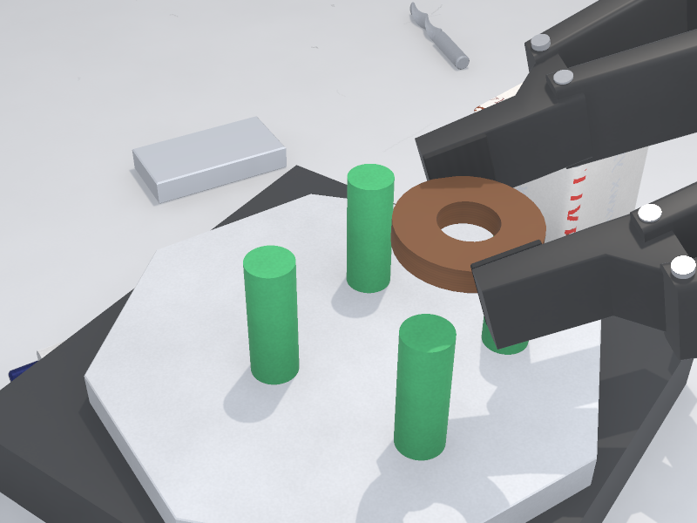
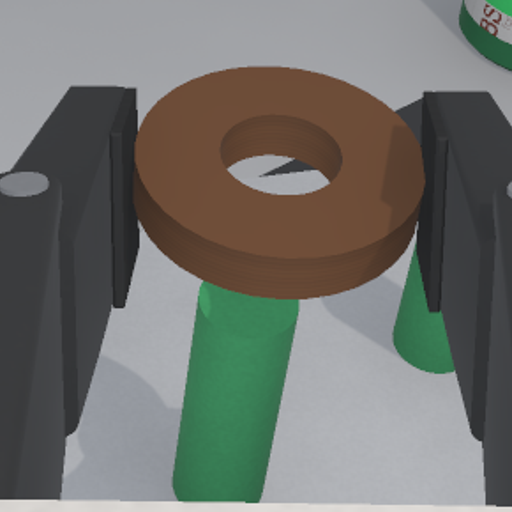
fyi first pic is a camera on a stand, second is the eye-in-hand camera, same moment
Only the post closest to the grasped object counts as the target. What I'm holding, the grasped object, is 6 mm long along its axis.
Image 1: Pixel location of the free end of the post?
(427, 332)

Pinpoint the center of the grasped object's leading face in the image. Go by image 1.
(466, 243)

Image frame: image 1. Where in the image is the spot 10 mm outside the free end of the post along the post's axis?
(430, 301)

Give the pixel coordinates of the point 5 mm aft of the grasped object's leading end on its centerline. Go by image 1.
(468, 226)

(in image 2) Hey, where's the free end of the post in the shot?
(249, 299)

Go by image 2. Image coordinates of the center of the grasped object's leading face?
(276, 194)

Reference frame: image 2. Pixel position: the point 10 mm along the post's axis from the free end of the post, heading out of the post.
(258, 245)

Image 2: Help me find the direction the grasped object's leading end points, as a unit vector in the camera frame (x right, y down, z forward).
[-0.10, 0.84, 0.53]

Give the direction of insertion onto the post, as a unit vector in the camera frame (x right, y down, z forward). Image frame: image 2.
[-0.14, 0.84, 0.52]

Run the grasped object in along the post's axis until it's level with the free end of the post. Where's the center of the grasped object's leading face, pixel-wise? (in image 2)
(249, 343)

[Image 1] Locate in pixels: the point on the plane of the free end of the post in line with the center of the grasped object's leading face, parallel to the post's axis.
(457, 326)

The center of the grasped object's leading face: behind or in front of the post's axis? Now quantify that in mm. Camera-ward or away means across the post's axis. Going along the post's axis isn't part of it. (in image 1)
behind, 3 mm

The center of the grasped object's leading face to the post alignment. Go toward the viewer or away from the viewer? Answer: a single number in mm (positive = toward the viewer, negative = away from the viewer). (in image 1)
+3

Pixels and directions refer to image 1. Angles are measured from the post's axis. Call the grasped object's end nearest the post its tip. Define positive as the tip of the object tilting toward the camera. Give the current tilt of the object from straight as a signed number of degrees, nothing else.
-2

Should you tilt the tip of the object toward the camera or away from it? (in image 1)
toward

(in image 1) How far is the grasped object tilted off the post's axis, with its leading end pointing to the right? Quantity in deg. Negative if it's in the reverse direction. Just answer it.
-1

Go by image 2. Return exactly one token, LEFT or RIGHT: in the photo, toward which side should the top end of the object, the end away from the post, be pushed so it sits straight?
RIGHT
